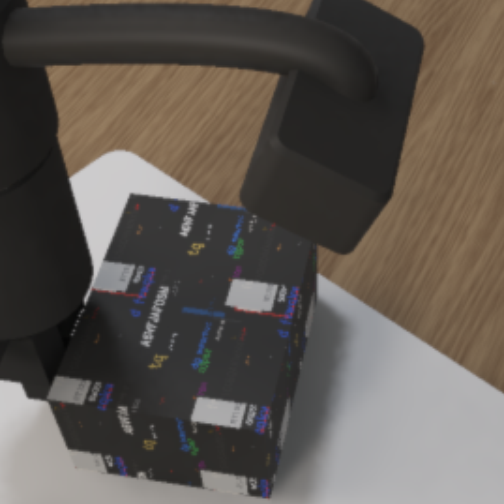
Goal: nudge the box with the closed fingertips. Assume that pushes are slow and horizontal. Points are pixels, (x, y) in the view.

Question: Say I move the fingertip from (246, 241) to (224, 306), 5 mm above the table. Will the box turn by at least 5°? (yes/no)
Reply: no

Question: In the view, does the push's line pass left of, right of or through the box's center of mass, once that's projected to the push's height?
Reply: Through it

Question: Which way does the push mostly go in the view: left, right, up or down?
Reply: down
